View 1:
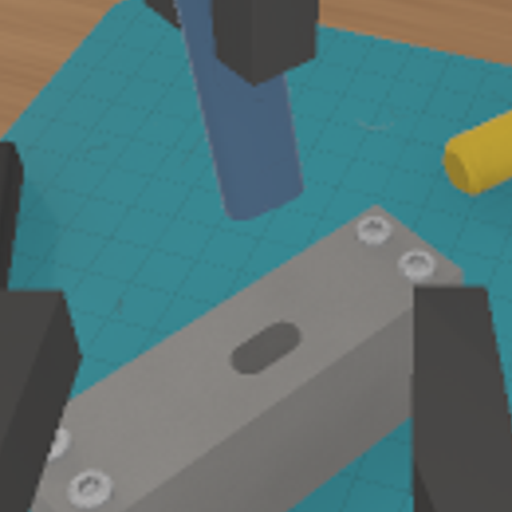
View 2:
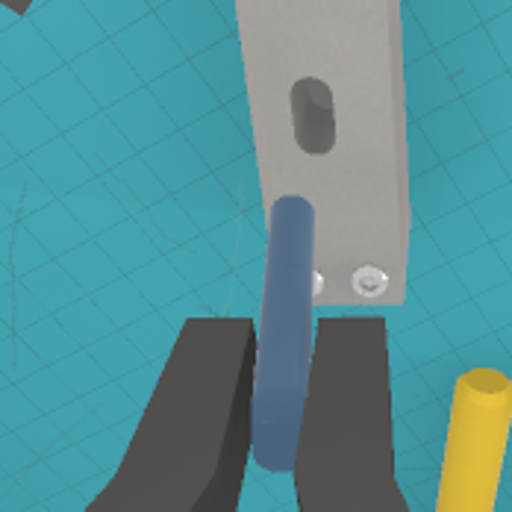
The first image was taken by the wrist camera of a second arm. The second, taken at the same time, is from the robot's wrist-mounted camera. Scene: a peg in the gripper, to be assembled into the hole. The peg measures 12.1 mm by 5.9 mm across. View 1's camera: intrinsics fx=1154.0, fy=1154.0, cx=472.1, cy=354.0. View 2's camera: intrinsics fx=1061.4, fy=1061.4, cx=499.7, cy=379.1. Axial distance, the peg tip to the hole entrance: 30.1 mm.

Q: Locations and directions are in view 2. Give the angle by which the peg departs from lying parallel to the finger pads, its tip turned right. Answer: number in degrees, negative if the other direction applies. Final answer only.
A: -5
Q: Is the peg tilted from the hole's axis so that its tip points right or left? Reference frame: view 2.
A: left
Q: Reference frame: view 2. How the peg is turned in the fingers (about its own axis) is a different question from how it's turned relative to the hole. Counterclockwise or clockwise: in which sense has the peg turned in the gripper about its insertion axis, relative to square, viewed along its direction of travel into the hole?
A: Clockwise
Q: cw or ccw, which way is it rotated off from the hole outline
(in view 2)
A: cw
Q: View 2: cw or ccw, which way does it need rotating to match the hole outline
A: ccw
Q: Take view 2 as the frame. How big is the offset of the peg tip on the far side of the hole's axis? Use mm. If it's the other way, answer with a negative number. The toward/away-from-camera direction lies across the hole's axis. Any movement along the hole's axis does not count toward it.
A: 3.7
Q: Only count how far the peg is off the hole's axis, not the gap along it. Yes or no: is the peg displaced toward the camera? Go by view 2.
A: No
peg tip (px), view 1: [264, 197]
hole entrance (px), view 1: [266, 347]
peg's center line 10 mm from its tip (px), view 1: [253, 139]
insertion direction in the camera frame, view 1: [-0.03, 0.62, 0.78]
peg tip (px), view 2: [292, 235]
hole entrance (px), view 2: [313, 117]
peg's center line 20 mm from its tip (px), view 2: [287, 319]
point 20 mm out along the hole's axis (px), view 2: [297, 174]
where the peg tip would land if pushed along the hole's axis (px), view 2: [317, 141]
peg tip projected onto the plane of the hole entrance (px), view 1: [285, 333]
